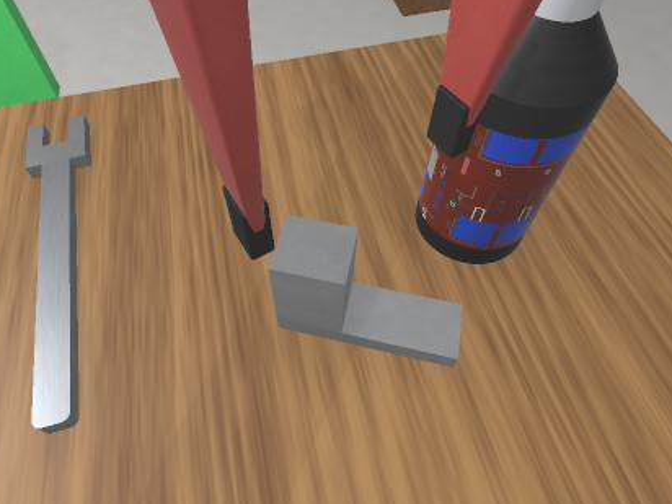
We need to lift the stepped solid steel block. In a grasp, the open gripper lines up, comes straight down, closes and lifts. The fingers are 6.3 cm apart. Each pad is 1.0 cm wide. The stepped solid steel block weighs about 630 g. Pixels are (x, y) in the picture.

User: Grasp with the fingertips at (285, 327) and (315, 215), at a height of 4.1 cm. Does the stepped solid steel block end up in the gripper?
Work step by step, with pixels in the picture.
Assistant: Way in: clear.
The fingers overlap it by 2.1 cm from their tips.
Width at the pads: 2.9 cm
Once gripped, the pads press on it head-on.
Weight: about 630 g
Center of mass: (336, 292), 1.7 cm horizontally from the middle of where it's gripped
The pads can hold that.
Answer: Yes
